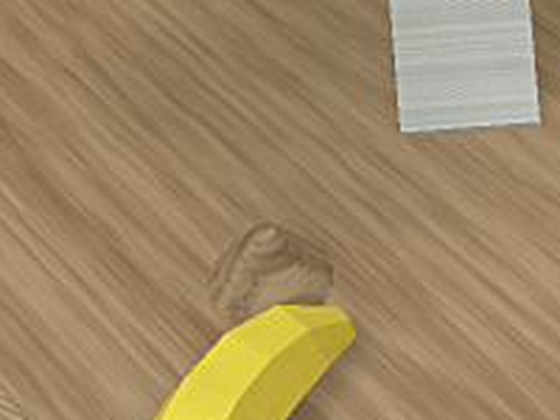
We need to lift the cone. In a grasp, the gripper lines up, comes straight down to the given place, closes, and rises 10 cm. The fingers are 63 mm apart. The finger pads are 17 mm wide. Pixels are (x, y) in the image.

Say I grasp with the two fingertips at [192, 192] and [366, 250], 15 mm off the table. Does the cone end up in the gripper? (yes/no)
no
